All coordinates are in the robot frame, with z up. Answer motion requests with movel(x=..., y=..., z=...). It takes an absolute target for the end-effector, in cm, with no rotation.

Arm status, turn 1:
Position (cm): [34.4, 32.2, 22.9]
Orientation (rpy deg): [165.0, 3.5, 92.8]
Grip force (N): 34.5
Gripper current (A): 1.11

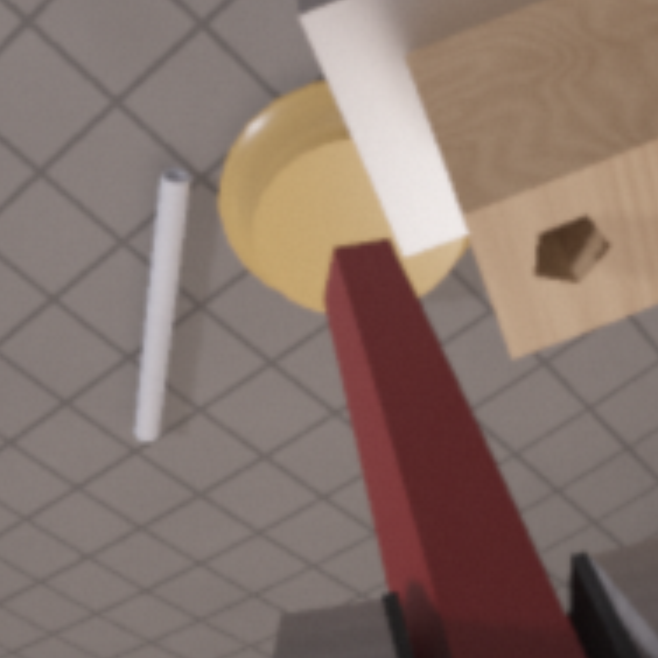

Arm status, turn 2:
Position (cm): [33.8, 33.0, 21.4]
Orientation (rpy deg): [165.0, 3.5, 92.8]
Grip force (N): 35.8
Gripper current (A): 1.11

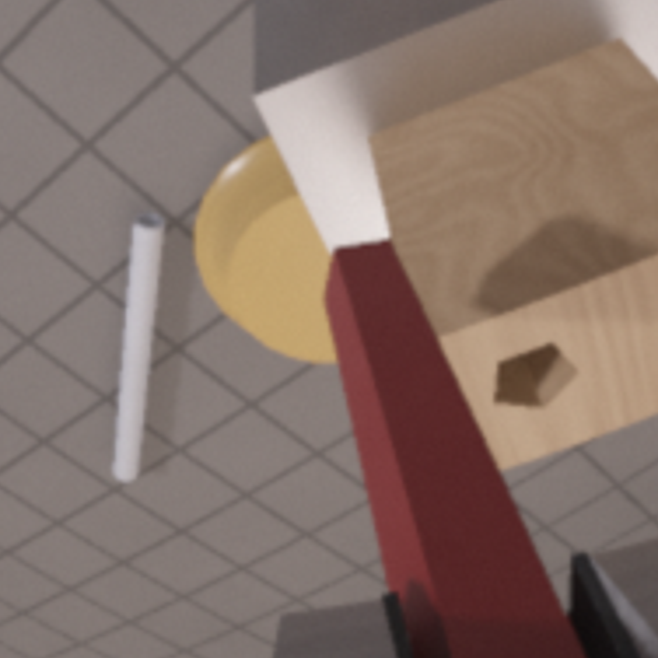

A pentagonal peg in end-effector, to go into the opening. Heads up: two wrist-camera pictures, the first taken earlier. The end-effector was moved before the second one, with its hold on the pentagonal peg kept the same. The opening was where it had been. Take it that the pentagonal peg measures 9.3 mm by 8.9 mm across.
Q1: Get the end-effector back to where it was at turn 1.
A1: movel(x=34.4, y=32.2, z=22.9)

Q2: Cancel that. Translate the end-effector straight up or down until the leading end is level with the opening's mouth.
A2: movel(x=33.8, y=33.0, z=21.3)
